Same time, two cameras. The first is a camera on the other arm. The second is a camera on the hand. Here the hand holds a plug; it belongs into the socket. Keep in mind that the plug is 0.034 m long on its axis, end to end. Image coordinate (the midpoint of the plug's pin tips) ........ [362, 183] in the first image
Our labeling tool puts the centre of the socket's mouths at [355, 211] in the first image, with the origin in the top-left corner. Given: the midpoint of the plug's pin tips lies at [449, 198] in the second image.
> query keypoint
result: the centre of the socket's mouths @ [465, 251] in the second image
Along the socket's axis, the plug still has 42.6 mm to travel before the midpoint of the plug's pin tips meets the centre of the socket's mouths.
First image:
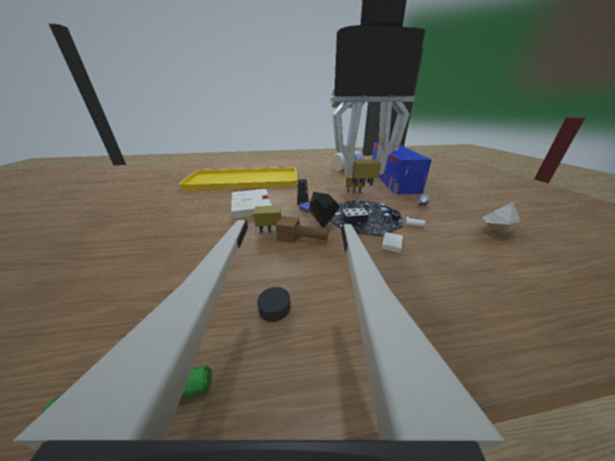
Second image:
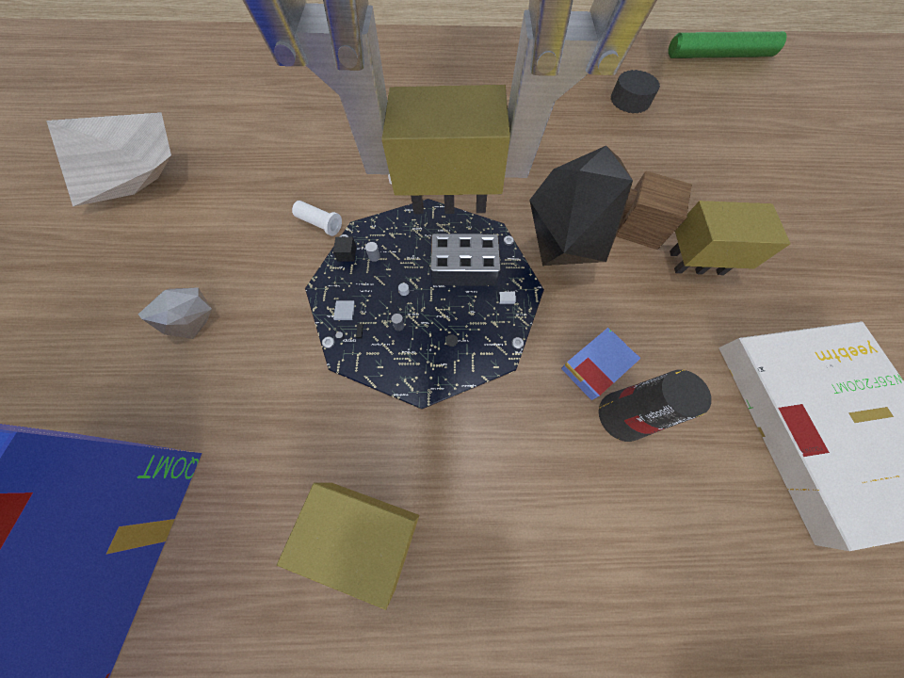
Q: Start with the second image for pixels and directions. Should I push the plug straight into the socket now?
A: Not yet. Swing the plug's rear end 3° right, pivoting on its lower end. Shift the plug 8.2 mm right and 7.9 mm farther from the camera. Then guide it straight in.

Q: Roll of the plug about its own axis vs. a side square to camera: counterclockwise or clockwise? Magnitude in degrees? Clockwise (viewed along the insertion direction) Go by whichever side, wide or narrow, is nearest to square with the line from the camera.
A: 3° clockwise

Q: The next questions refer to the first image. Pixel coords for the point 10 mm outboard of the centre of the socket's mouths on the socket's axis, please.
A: [356, 206]

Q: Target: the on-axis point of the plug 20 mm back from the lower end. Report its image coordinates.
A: [364, 170]

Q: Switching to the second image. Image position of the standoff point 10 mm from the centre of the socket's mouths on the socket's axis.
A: [466, 238]

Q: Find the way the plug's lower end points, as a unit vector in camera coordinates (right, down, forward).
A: [0.03, 0.41, 0.91]

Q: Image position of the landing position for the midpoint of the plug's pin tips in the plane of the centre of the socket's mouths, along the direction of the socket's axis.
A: [448, 263]

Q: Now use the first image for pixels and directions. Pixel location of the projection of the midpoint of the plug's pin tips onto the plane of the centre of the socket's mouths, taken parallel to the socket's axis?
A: [359, 209]
